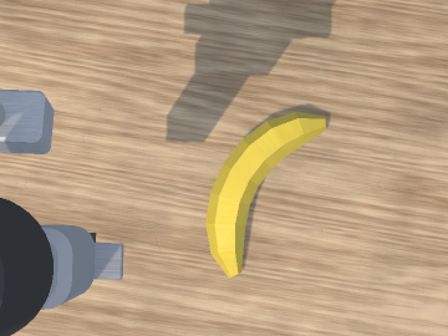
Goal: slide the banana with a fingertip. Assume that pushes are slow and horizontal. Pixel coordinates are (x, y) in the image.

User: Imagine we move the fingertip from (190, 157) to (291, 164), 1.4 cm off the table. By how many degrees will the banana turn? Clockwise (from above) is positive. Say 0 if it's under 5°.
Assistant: 40
